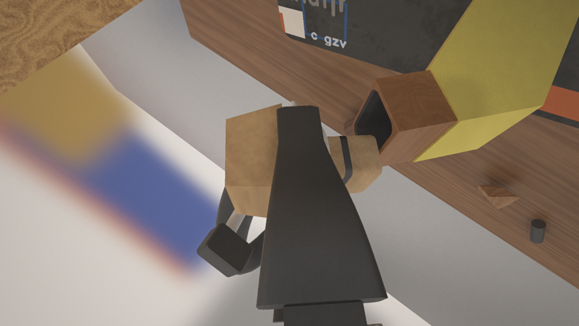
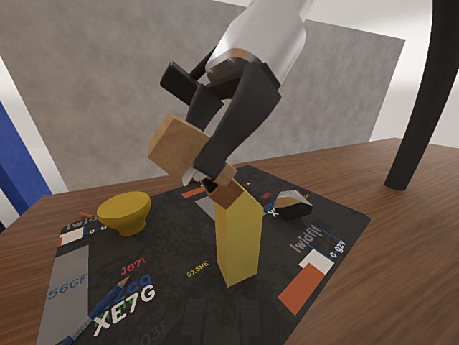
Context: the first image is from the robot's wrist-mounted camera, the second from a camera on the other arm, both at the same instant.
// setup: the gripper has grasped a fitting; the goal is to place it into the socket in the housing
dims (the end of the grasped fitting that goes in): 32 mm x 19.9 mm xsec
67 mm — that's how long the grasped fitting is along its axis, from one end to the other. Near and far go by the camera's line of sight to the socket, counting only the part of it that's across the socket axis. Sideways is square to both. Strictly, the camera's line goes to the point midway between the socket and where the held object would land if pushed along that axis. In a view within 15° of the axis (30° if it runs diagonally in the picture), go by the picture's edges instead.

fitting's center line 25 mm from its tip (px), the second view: (204, 160)
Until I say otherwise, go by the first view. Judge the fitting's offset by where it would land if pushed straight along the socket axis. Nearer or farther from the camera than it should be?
farther
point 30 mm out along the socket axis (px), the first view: (309, 139)
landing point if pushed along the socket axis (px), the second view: (226, 174)
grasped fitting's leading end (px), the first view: (367, 165)
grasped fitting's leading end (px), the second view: (224, 173)
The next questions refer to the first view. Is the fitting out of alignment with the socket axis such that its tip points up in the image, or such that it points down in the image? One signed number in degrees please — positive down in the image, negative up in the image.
+9
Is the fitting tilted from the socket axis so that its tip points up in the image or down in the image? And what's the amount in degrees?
9 degrees down
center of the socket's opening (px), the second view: (212, 178)
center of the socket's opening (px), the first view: (370, 128)
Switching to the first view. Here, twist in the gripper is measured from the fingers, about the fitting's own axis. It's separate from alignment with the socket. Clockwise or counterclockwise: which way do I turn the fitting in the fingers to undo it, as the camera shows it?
counterclockwise
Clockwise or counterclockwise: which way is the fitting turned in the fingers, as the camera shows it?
clockwise
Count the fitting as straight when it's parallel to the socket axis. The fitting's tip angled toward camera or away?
toward
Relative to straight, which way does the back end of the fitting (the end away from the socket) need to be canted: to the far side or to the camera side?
Camera side
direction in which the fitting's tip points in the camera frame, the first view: [1.00, -0.04, 0.09]
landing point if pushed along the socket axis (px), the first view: (370, 164)
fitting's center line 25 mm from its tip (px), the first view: (318, 167)
